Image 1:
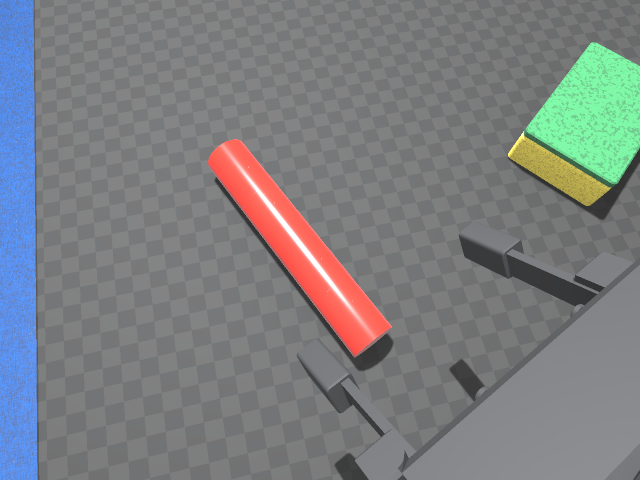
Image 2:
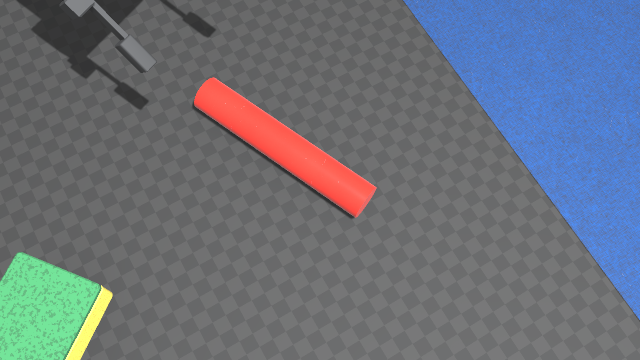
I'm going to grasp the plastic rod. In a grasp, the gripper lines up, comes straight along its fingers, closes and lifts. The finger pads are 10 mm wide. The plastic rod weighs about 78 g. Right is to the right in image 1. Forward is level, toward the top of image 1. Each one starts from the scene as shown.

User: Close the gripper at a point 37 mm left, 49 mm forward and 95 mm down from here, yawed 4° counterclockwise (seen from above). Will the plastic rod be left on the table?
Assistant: No.

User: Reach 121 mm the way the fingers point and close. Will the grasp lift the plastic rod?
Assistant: No.

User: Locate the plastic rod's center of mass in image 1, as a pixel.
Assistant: (294, 241)

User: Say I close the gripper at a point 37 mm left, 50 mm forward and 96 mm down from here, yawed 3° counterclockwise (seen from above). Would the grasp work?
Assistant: Yes

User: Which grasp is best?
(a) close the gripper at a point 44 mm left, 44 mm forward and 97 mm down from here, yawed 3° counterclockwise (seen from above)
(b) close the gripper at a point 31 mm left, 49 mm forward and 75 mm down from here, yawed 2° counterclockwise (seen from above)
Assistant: (a)

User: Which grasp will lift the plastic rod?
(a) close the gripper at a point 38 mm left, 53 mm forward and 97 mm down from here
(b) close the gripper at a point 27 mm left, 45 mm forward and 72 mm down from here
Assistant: (a)

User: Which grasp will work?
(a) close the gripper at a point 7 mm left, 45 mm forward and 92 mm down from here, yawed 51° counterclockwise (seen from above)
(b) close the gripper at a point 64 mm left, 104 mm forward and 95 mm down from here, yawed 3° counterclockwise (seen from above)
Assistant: (b)

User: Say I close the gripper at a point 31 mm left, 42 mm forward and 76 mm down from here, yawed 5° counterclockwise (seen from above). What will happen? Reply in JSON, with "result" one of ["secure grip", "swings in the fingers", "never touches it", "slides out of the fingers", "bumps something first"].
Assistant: {"result": "slides out of the fingers"}

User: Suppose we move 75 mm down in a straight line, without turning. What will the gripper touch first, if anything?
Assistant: Nothing

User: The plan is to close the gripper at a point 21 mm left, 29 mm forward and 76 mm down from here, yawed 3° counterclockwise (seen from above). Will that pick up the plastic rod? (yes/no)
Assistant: no

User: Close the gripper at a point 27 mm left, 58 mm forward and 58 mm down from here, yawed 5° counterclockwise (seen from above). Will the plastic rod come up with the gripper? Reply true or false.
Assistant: false

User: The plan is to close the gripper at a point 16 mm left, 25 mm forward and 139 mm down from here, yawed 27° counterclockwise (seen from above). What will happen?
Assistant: A finger hits the table on the way in.
